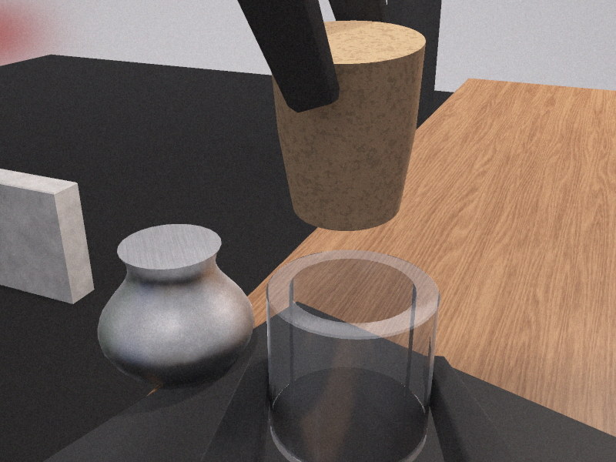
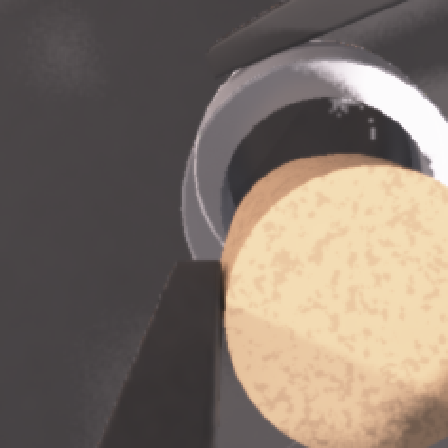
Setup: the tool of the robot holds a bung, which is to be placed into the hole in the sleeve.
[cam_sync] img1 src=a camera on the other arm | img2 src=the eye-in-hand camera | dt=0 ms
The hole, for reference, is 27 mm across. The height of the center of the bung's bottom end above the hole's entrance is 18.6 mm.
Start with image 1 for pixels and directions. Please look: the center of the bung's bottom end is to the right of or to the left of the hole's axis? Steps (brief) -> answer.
Leading end at (346, 203), hole at (352, 288)
Gap along the axis ≈ 18.6 mm
Pushed straight in, it lands at (344, 282)
Its miss has a component of 8.5 px to the left
Scale that way ≈ 4.67 px/mm
Offset = 8.5 / 4.67 = 1.8 mm
Answer: Left

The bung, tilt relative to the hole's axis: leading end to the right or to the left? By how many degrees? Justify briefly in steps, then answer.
Leading end at (346, 203)
30 mm back along its center line: (346, 57)
If it were straight, that would be at (350, 53)
The difference has a component of 3.6 px to the left
At about 5.49 px/mm, that's 3.6 / 5.49 = 0.7 mm
Its rear end leans asin(0.7 / 30) = 1° that way, so its leading end points to the right
Answer: Right, 1 degree

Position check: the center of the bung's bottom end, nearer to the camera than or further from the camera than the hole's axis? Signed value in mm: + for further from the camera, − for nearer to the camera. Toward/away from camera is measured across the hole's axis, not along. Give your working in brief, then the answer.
Leading end at (346, 203), hole at (352, 288)
Gap along the axis ≈ 18.6 mm
Pushed straight in, it lands at (344, 282)
Its miss has a component of 4.9 px further from the camera
Scale that way ≈ 2.34 px/mm
Offset = 4.9 / 2.34 = 2.1 mm
Answer: 2.1

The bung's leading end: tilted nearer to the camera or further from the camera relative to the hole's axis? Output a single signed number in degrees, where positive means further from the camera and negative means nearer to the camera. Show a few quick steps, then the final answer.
If it were straight, the bung would be seen about 67° from end-on
It's seen about 61° from end-on
Its rear end leans 67 - 61 = 6° nearer to the camera, so its leading end points further from the camera
Answer: 6
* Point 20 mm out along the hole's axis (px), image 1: (355, 201)
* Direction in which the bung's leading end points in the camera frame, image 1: [0.03, 0.85, 0.52]
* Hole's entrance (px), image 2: (328, 204)
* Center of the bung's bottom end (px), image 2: (322, 251)
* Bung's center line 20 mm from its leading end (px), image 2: (350, 285)
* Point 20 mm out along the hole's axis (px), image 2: (335, 232)
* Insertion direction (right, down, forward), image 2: [0.00, -0.05, 1.00]
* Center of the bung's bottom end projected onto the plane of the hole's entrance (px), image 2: (317, 223)
